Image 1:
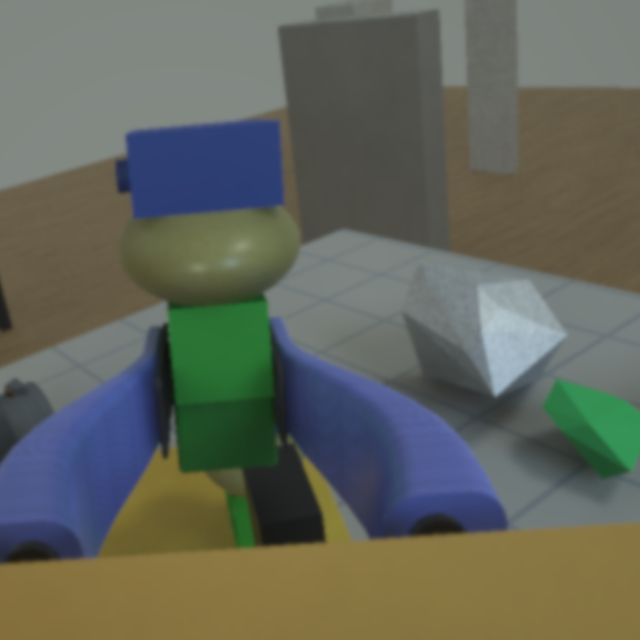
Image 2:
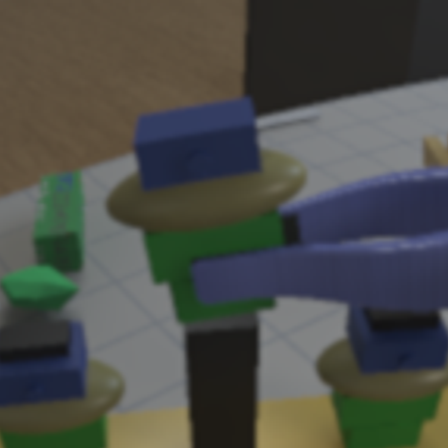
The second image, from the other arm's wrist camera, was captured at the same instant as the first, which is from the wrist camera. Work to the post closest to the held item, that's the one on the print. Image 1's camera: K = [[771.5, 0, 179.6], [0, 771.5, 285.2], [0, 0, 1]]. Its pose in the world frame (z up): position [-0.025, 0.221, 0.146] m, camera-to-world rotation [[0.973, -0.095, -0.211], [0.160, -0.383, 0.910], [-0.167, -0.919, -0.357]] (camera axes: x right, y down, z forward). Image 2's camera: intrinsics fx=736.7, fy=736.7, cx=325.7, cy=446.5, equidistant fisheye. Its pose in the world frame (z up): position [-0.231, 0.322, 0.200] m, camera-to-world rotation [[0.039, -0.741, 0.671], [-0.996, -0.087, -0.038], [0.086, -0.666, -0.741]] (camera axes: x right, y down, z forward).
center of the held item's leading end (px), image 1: [222, 435]
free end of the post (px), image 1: [277, 481]
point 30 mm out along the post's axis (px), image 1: [258, 348]
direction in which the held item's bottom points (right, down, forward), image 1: [0.09, 0.97, 0.22]
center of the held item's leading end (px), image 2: [225, 301]
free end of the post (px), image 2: [220, 317]
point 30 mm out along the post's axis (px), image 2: [220, 239]
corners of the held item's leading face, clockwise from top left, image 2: [177, 294], [271, 279], [277, 309], [177, 325]
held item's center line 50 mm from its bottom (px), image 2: [199, 149]
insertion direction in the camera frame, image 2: [-0.09, 0.67, 0.74]
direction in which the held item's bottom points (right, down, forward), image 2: [0.07, 0.71, 0.70]
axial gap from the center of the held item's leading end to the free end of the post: 13 mm
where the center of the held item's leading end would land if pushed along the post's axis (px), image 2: [225, 335]
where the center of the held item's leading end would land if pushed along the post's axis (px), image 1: [232, 491]
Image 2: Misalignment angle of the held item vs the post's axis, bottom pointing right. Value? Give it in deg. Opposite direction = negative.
8
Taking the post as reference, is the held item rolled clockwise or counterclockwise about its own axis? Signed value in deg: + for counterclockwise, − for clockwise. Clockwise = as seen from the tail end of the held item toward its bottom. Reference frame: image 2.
-2
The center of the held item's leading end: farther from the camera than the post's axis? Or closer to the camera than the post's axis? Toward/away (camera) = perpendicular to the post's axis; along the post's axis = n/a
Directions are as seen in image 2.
closer
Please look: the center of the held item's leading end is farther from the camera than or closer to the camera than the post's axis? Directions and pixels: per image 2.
closer
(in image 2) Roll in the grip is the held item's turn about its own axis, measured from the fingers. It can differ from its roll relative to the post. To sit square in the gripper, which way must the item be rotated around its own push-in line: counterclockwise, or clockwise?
It must be rotated clockwise, by 2 degrees.
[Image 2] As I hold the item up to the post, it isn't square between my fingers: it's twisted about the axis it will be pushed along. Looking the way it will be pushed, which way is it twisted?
Counterclockwise
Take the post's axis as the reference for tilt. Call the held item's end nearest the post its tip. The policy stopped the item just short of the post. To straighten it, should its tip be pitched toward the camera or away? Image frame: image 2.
Its tip should be pitched away from the camera.
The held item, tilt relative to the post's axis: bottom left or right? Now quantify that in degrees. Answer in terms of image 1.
left, 5°
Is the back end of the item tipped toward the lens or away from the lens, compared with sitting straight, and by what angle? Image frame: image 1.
Away from the lens, 8°
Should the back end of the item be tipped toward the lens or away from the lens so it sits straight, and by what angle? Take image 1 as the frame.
Toward the lens, 8°
